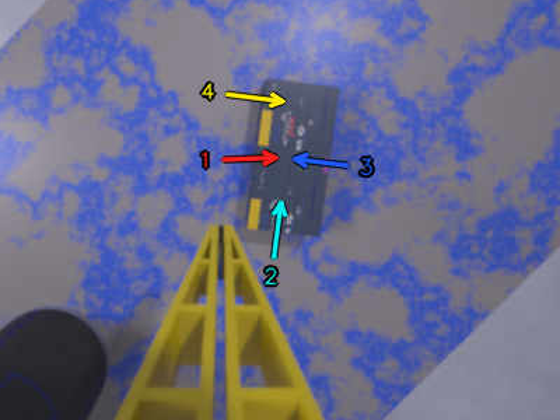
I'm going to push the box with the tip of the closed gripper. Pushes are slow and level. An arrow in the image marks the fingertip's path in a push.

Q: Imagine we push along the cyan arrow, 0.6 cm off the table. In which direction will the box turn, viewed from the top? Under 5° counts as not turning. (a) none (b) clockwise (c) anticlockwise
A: a

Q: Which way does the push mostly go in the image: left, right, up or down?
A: up
